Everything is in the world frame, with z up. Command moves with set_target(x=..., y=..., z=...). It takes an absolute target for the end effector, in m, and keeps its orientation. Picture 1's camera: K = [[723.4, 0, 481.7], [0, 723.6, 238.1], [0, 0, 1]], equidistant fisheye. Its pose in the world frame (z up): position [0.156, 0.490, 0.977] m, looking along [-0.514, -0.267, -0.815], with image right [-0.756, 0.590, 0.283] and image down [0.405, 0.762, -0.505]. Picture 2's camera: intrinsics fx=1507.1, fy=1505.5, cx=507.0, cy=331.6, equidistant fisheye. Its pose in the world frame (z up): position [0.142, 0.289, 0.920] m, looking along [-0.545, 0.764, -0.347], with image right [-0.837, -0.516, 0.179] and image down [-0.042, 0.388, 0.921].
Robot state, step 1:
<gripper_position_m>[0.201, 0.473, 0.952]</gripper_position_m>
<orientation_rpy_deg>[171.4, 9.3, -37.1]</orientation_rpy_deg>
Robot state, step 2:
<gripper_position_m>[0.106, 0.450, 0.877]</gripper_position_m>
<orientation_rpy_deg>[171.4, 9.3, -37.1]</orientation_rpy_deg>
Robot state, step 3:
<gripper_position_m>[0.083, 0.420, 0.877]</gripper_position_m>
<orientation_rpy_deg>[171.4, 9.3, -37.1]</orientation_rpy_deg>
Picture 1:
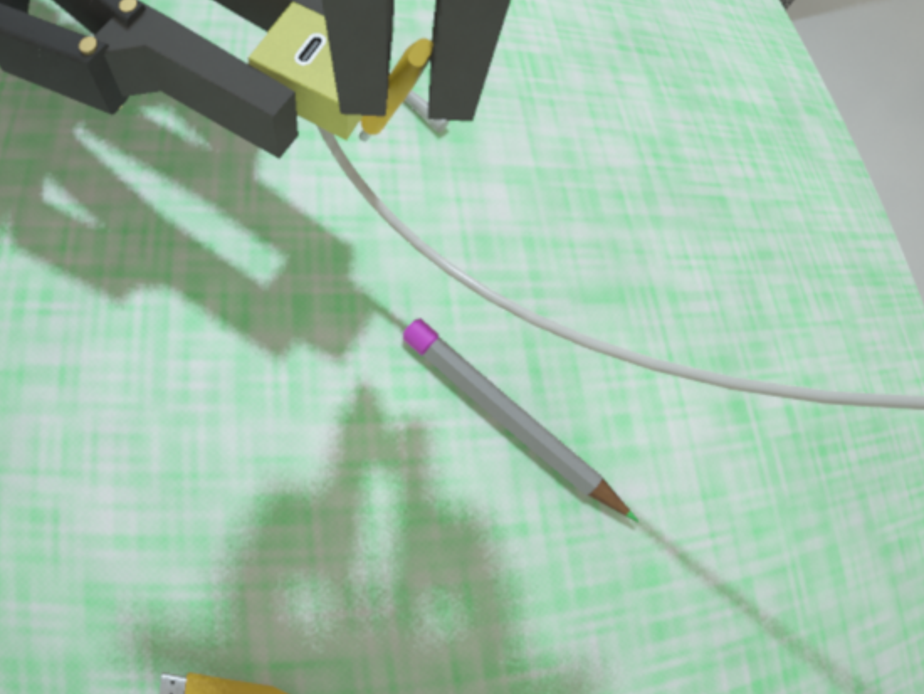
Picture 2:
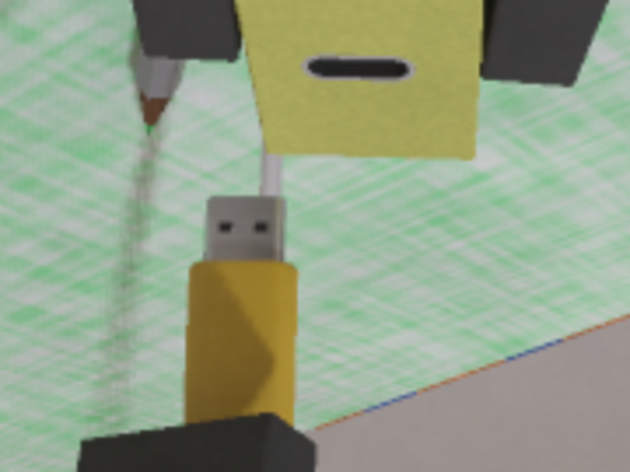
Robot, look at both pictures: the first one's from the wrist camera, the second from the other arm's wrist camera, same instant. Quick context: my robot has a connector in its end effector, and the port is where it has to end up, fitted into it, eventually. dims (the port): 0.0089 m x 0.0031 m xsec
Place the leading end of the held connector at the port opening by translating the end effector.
set_target(x=0.084, y=0.393, z=0.878)
